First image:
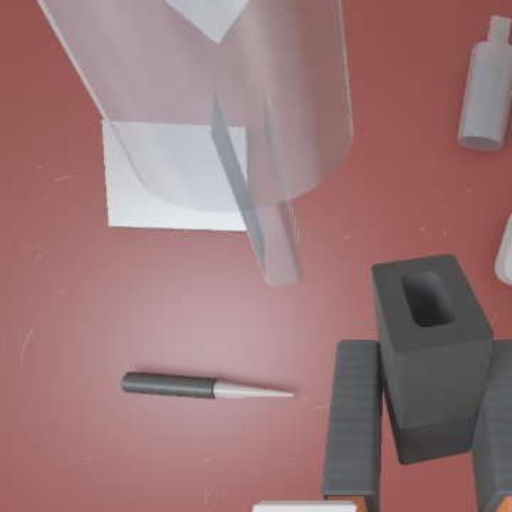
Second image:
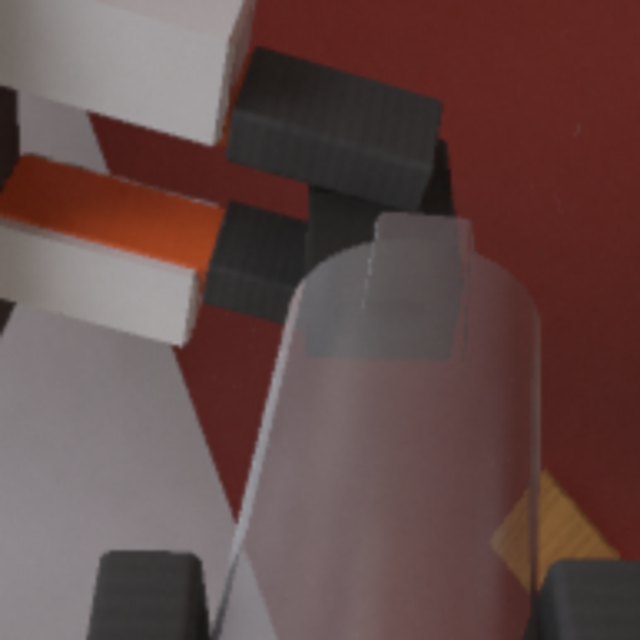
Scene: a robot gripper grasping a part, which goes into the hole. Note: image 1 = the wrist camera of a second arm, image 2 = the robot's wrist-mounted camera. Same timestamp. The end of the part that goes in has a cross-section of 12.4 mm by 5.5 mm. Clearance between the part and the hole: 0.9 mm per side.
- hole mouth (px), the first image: [427, 297]
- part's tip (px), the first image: [283, 257]
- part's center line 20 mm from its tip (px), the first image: [244, 129]
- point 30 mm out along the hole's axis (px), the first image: [433, 106]
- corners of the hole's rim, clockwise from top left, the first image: [398, 275], [437, 270], [460, 322], [416, 329]
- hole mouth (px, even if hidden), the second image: [381, 319]
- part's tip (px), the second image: [425, 232]
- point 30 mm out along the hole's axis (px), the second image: [388, 467]
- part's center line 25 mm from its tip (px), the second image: [408, 364]
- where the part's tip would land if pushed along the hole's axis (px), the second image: [421, 189]
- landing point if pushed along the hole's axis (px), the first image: [296, 303]

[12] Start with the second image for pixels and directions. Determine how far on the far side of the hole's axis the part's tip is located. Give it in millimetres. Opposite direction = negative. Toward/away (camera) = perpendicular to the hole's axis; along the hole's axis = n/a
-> -21.5

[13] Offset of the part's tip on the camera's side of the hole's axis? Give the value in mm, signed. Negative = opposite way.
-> 21.5

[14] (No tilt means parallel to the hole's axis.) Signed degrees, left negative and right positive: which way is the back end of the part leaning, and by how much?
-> -7°

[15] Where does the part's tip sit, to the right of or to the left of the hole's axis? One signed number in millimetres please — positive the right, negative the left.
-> 6.8

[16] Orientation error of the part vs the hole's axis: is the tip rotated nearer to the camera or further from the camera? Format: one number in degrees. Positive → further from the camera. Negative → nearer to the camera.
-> 2

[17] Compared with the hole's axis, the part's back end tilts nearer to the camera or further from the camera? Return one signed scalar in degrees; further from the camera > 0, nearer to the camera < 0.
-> -2

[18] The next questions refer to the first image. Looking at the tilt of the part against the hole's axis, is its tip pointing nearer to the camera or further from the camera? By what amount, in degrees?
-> 8 degrees further

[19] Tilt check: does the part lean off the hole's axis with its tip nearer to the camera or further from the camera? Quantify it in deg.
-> 8 degrees further
